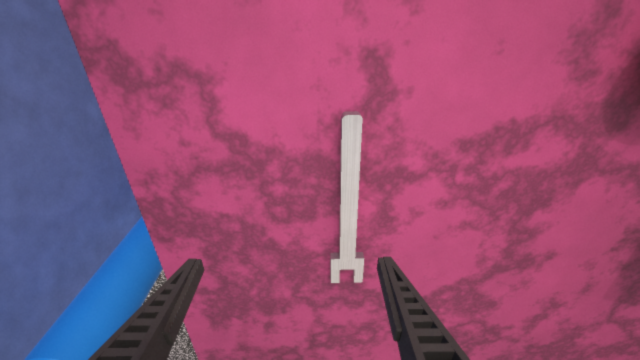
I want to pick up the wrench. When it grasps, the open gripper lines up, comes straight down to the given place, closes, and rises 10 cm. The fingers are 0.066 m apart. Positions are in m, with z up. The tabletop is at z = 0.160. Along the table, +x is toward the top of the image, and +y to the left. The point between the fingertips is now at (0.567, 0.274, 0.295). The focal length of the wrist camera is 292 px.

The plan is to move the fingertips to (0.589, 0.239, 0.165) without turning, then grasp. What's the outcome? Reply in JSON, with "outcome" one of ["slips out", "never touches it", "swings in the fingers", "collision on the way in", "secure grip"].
{"outcome": "never touches it"}

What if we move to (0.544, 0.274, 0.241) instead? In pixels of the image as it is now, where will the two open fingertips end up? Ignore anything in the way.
(242, 221) and (356, 220)

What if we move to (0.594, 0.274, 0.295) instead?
(187, 207) and (385, 206)

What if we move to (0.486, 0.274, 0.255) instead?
(250, 307) and (353, 305)

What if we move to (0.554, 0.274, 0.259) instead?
(232, 228) and (361, 226)
